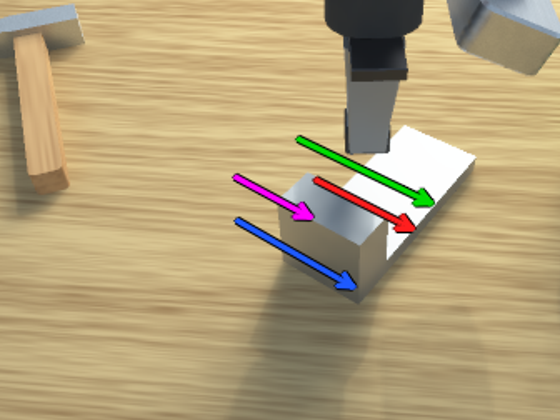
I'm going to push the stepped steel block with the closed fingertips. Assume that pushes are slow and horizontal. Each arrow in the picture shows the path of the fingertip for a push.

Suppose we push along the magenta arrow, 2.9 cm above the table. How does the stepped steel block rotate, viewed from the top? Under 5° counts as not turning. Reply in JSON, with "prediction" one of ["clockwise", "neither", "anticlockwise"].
{"prediction": "anticlockwise"}

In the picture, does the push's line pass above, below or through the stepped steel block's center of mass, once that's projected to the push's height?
Below it

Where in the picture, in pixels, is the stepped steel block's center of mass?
(364, 215)

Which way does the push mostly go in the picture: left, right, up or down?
right

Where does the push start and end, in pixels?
From (235, 177) to (309, 217)
